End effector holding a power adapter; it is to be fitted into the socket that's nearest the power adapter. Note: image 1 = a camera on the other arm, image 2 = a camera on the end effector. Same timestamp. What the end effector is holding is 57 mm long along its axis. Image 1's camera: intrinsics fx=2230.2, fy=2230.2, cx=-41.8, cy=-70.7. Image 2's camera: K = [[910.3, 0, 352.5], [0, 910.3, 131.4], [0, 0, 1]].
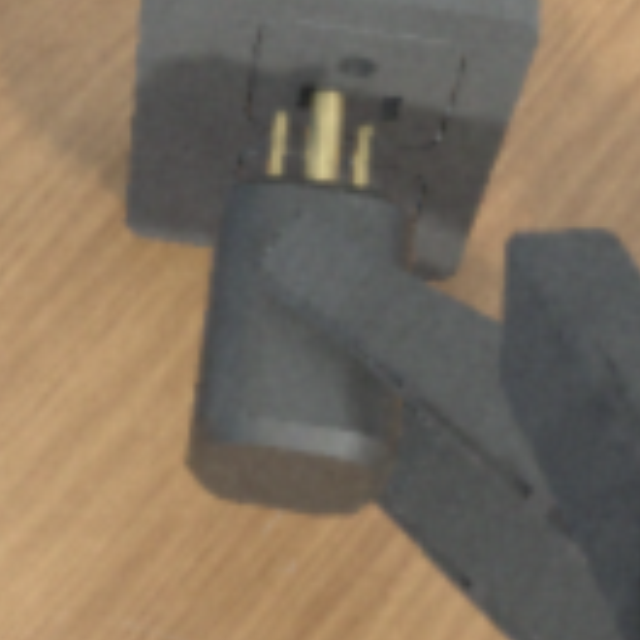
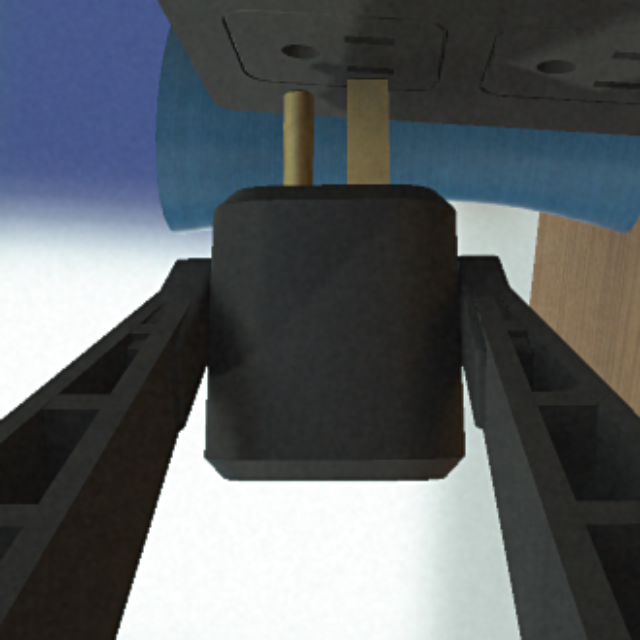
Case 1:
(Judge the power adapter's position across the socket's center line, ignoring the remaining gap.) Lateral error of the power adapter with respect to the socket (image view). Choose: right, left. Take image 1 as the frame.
Left
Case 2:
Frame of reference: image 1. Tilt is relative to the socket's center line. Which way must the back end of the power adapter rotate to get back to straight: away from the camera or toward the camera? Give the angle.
Toward the camera, 4.6°
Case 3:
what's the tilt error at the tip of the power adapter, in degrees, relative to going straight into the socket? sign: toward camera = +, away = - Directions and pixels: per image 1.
+4.6°
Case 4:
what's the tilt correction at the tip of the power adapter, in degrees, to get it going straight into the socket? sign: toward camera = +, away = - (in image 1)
-4.6°
